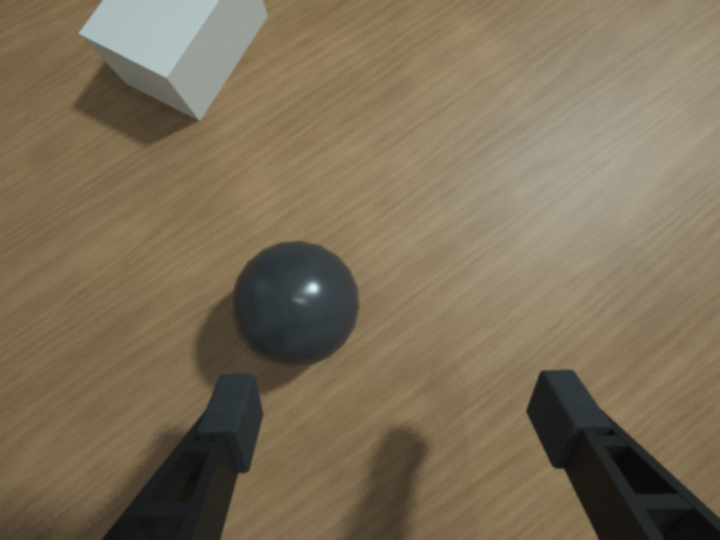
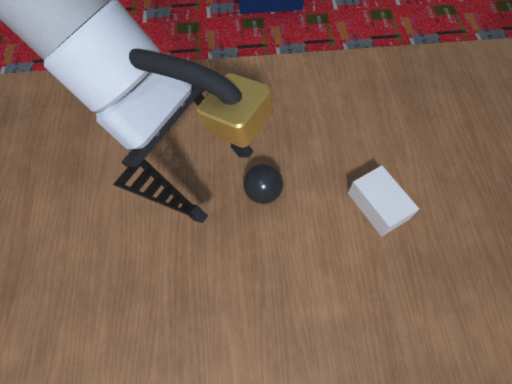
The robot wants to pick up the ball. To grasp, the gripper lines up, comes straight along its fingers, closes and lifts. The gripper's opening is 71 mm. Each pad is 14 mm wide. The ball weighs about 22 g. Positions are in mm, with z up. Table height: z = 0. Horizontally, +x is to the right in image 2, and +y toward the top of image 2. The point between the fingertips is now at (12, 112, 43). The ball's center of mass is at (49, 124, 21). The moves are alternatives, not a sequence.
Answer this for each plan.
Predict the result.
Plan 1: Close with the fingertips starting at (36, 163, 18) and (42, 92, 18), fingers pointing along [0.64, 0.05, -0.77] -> It's held firmly, and lifts cleanly.
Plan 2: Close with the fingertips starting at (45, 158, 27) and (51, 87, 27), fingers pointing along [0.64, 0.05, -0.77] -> It's held firmly, and lifts cleanly.
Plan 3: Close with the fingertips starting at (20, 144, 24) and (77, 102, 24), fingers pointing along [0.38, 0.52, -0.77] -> It's held firmly, and lifts cleanly.
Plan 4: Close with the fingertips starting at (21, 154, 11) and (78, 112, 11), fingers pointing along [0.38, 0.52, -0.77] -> It's held firmly, and lifts cleanly.
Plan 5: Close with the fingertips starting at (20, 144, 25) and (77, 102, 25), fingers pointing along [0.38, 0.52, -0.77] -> It's held firmly, and lifts cleanly.
